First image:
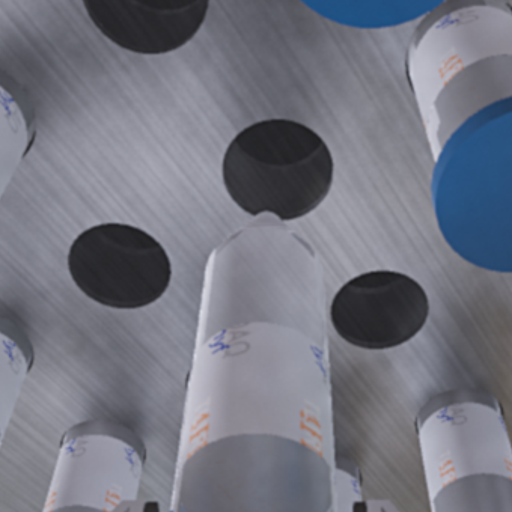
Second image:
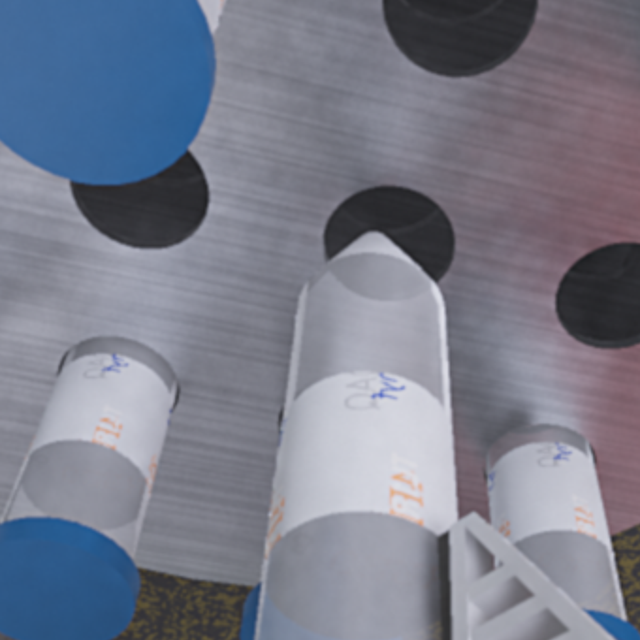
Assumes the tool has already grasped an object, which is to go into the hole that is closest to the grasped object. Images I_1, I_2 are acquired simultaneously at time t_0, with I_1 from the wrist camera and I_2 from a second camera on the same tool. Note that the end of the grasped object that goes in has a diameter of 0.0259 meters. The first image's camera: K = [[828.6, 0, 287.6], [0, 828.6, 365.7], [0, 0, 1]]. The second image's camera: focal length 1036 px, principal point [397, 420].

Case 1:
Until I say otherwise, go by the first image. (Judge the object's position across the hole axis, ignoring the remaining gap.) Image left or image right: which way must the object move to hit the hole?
Image right

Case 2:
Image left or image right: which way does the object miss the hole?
Image left

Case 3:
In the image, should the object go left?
No

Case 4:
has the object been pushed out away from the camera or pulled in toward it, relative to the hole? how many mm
pushed out away from the camera, 7 mm

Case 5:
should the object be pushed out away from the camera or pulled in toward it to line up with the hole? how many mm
pulled in toward the camera, 7 mm

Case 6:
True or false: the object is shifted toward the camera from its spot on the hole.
False
